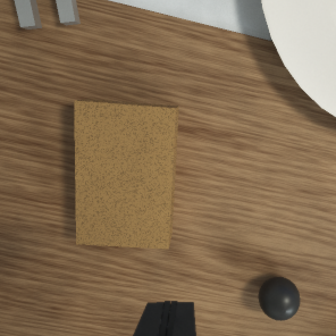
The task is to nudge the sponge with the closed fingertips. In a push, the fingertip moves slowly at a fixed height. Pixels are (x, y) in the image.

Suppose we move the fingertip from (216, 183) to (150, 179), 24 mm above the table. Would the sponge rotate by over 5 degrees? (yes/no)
no
